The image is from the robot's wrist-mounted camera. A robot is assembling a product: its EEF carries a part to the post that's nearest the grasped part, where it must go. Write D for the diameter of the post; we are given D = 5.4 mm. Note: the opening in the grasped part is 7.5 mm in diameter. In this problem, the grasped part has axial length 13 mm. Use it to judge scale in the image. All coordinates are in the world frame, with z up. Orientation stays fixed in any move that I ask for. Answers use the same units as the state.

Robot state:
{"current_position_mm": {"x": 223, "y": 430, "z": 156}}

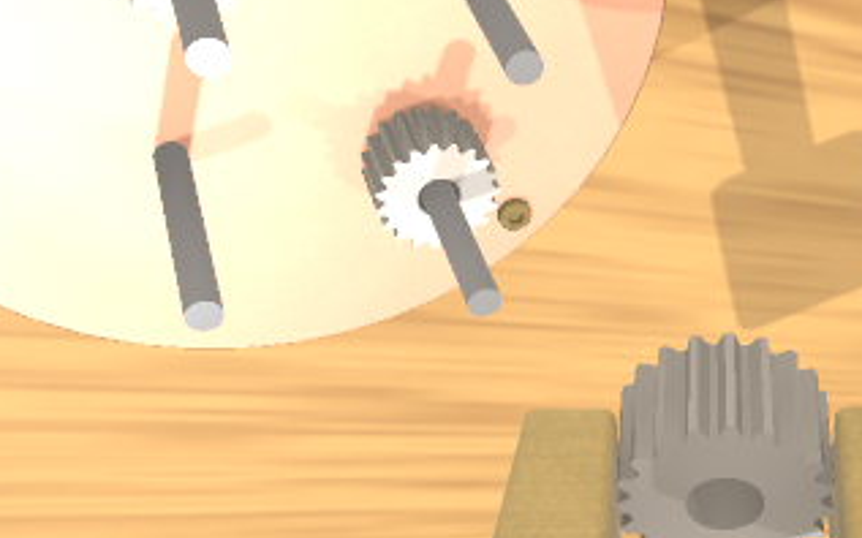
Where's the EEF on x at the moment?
223 mm
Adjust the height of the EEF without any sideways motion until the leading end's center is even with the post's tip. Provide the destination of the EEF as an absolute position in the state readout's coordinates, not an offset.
{"x": 223, "y": 430, "z": 84}
